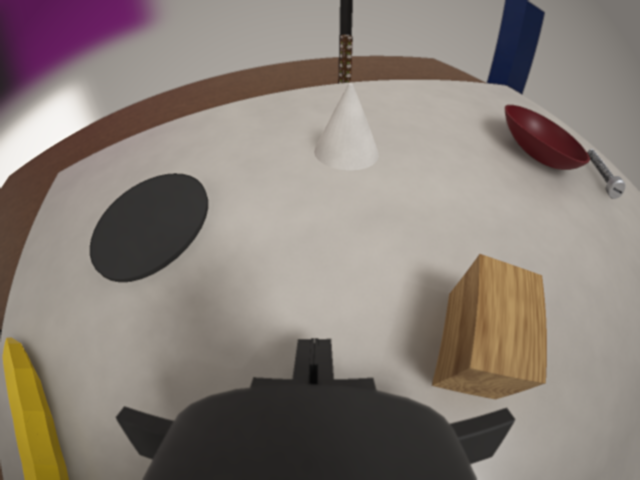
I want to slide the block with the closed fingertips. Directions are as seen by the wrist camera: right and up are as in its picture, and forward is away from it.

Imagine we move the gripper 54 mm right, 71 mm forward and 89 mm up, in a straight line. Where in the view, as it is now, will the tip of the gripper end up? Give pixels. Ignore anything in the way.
[399, 173]

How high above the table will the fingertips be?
15 mm

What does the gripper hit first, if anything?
The block

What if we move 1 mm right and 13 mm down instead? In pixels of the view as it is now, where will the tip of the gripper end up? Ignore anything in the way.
[318, 388]
